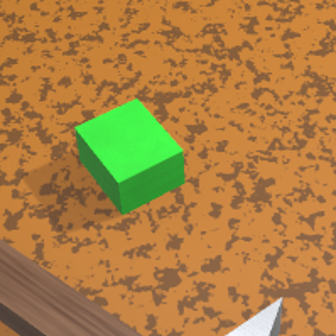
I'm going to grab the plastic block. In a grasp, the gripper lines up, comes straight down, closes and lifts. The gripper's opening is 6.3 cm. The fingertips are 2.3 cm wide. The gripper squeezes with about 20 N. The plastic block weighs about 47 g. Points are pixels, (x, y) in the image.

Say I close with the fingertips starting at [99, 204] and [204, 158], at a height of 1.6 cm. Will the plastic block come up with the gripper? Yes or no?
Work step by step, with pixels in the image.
Way in: clear.
The fingers overlap it by 1.1 cm from their tips.
Width at the pads: 3.9 cm
Once gripped, the pads press on it head-on.
Weight: about 47 g
Center of mass: [129, 155], 2.1 cm horizontally from the middle of where it's gripped
The pads can hold that.
Answer: Yes
